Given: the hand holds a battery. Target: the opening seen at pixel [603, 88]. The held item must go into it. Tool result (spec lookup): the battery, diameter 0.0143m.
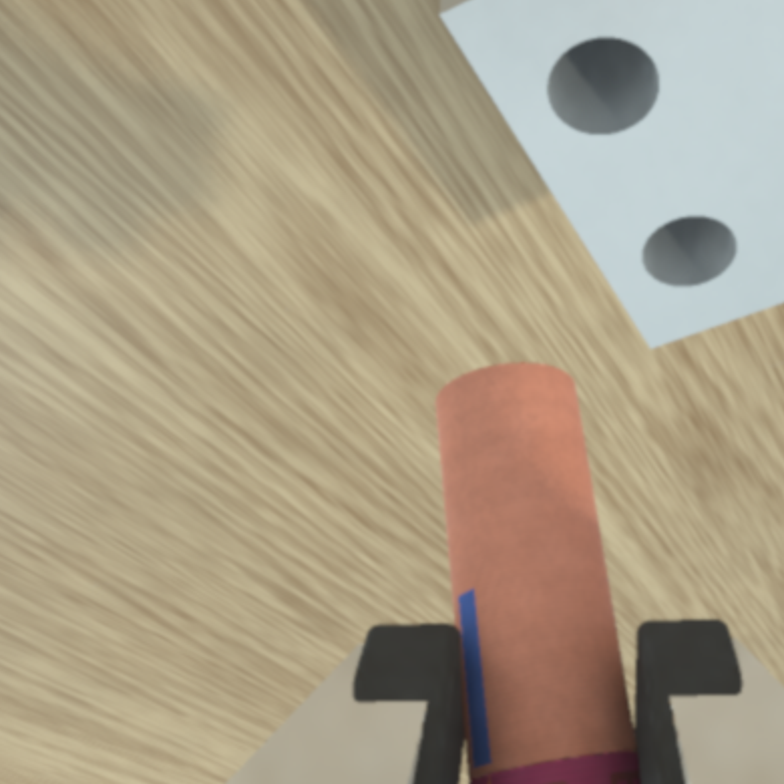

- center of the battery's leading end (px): (505, 391)
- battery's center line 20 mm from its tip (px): (531, 589)
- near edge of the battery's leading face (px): (500, 361)
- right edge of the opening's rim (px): (659, 84)
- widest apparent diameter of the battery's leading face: 140 px
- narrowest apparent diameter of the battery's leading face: 59 px
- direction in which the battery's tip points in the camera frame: [-0.16, -0.86, 0.49]
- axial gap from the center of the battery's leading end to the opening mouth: 45.0 mm
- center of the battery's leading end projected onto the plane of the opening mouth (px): (503, 134)
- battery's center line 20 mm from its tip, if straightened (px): (506, 570)
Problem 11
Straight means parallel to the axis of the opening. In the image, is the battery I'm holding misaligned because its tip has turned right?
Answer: No
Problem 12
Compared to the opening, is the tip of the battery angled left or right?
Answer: Left.
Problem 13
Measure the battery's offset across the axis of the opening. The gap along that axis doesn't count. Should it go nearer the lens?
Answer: Yes
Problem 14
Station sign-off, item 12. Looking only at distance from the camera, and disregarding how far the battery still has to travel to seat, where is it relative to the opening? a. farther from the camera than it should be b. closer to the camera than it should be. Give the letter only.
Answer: a
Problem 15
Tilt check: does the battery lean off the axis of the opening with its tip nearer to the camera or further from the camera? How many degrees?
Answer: 14.8° nearer
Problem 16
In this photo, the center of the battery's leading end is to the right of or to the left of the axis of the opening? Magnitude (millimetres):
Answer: 13.7 mm left
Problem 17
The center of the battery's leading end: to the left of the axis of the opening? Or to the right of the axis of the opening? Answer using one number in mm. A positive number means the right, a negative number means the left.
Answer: -13.7
